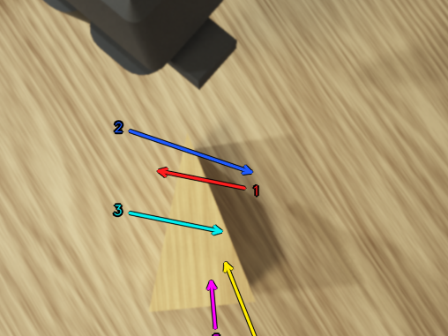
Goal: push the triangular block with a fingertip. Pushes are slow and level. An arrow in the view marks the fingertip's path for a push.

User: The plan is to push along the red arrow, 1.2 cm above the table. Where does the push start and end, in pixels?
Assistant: From [244, 188] to [159, 171]

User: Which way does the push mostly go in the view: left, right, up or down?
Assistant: left

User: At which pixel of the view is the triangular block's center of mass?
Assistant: [199, 245]

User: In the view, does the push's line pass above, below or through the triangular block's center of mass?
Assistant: Above it

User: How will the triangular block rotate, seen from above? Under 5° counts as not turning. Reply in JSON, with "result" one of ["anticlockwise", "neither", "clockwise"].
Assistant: {"result": "anticlockwise"}
